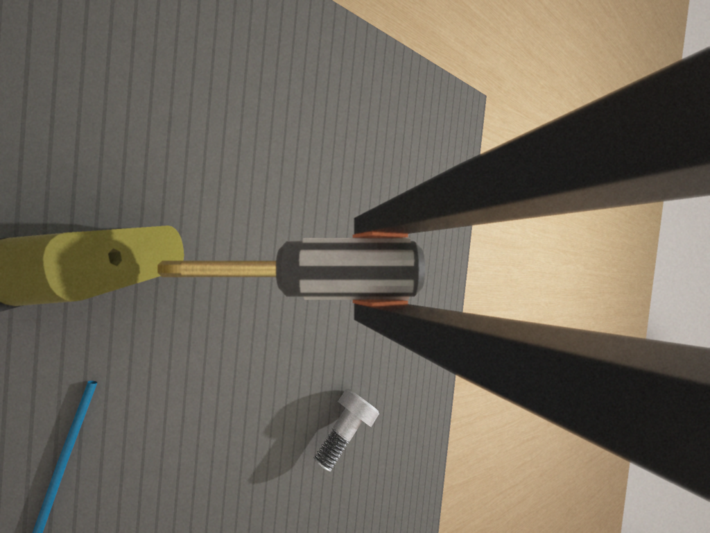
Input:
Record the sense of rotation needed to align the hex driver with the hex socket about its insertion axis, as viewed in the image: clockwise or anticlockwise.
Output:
anticlockwise
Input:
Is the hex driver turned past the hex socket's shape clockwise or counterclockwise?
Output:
clockwise
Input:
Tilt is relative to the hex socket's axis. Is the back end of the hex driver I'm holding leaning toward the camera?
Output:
No.
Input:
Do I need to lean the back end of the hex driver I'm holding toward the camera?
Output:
Yes.
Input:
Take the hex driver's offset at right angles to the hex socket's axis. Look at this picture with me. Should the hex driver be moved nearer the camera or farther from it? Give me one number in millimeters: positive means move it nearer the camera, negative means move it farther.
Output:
+11.8 mm
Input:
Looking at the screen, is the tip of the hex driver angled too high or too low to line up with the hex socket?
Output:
Too high
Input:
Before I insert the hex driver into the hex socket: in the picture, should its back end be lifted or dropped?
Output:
Lifted
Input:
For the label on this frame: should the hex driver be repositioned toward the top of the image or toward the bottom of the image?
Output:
Top
